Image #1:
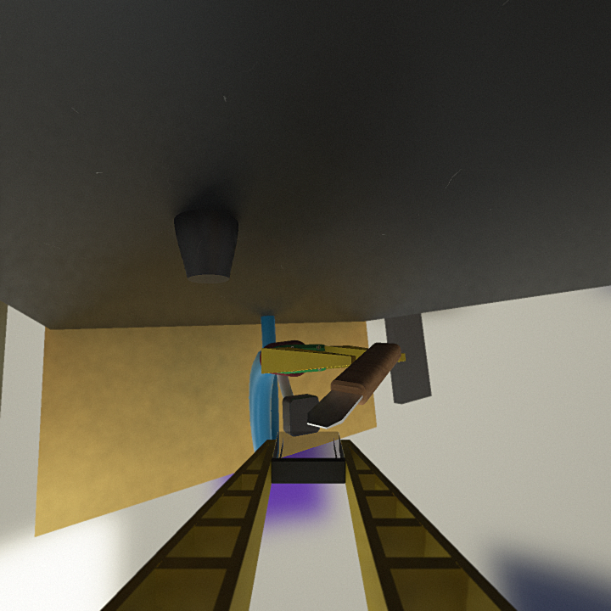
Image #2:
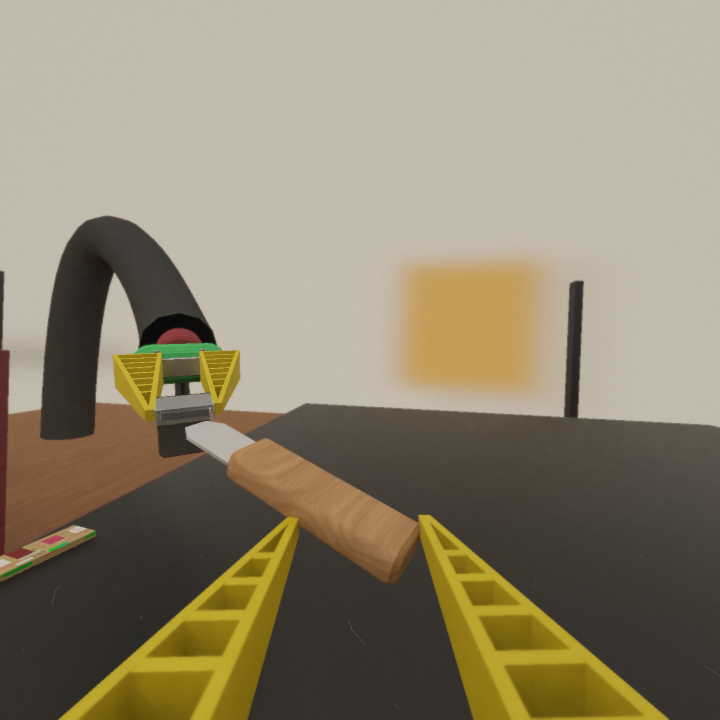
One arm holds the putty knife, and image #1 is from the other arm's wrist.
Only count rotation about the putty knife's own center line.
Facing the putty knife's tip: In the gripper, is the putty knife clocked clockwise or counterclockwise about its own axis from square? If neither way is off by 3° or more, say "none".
counterclockwise

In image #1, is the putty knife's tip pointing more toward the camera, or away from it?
toward
